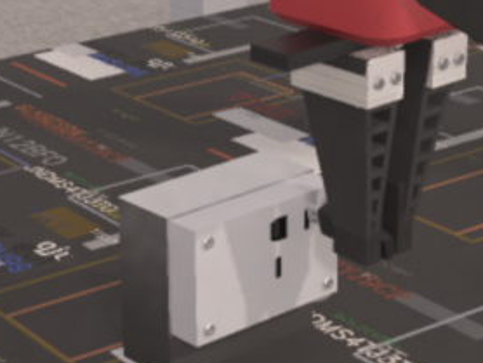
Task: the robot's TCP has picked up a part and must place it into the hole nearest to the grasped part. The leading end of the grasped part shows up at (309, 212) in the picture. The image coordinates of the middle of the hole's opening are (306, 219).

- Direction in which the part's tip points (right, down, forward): [-0.61, -0.27, 0.74]
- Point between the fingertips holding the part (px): (372, 250)
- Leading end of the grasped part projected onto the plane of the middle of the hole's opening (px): (307, 211)
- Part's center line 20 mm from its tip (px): (350, 230)
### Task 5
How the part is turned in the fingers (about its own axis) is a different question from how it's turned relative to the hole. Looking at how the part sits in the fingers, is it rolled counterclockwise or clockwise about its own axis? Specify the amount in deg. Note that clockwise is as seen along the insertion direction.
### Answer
Hard to tell from this view: somewhere between 6° counterclockwise and 34° counterclockwise. A closer look or another angle would help.
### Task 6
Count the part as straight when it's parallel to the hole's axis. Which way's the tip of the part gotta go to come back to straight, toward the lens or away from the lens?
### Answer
Away
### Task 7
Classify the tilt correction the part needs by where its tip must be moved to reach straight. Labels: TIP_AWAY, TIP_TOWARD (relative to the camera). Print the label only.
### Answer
TIP_AWAY
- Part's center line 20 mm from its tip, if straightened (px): (349, 227)
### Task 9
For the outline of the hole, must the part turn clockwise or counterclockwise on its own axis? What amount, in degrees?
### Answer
Unclear from this view: somewhere between 39° clockwise and 11° clockwise. I'd look again from closer, or from another side.
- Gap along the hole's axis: 1.3 mm
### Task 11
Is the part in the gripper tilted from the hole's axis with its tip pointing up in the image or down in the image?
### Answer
Up
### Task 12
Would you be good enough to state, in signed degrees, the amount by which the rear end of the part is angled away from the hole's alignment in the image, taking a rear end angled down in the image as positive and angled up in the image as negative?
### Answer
+2°
